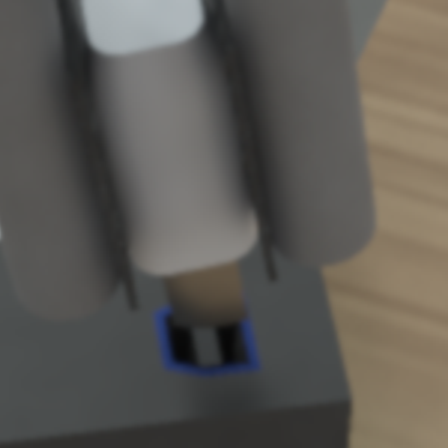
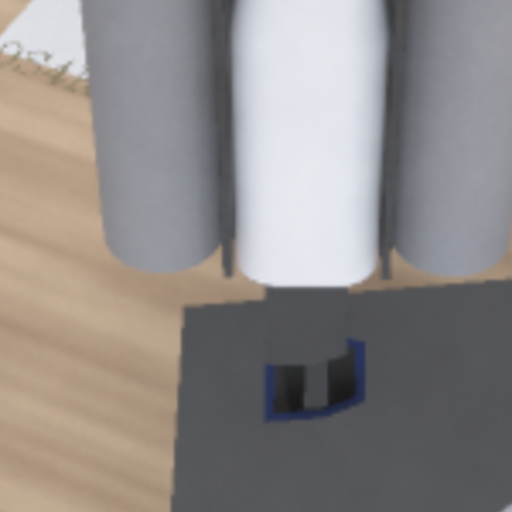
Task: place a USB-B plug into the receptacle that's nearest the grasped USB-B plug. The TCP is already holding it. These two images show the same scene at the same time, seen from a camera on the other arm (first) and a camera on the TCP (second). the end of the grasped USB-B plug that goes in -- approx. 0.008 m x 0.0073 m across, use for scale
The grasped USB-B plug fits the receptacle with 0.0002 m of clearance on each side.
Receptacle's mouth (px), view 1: (205, 335)
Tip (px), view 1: (206, 296)
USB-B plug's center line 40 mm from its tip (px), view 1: (148, 35)
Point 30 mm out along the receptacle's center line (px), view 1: (208, 137)
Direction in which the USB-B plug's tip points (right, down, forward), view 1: [0.16, 0.60, 0.79]
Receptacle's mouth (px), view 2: (315, 375)
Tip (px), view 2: (305, 333)
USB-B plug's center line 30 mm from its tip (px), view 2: (308, 84)
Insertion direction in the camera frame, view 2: [0.12, 0.62, 0.78]
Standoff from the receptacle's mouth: 6.3 mm
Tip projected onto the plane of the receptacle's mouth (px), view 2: (315, 375)
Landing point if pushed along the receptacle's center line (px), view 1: (205, 335)

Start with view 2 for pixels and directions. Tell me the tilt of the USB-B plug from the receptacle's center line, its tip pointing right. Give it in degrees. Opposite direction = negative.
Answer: -8
